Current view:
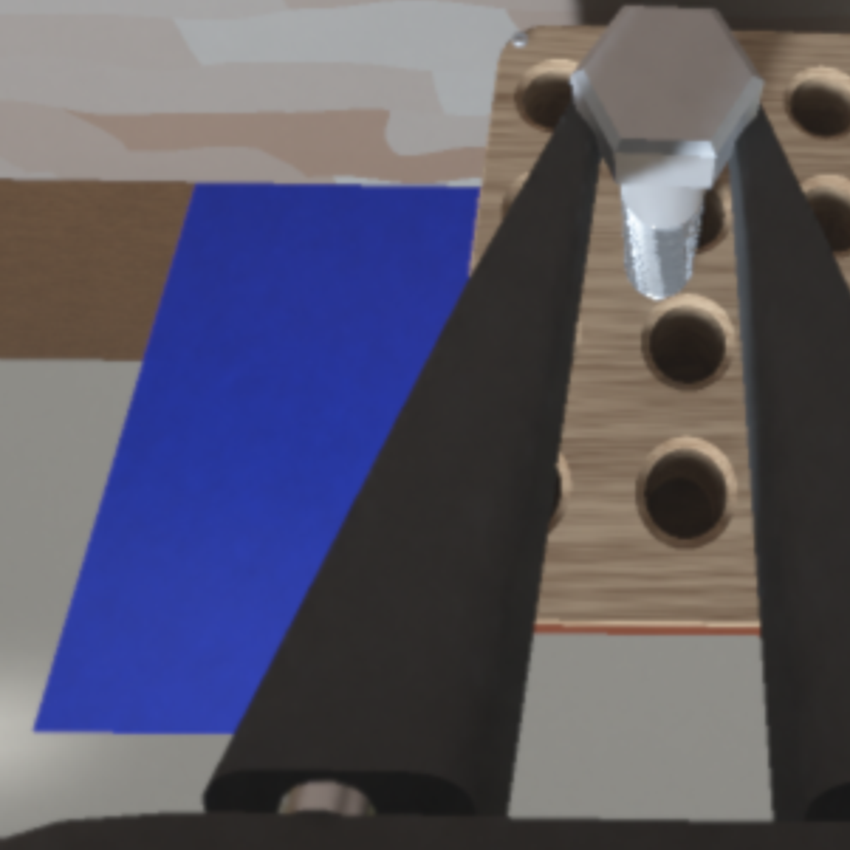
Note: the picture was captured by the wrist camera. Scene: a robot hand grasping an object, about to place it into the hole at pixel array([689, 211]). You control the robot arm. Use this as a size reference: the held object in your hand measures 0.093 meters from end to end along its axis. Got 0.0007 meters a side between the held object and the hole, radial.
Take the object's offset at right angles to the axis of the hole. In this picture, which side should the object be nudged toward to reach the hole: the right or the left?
It should be nudged toward the right.
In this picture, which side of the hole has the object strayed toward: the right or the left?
It has strayed toward the left.
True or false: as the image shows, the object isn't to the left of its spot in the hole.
False
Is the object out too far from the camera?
No
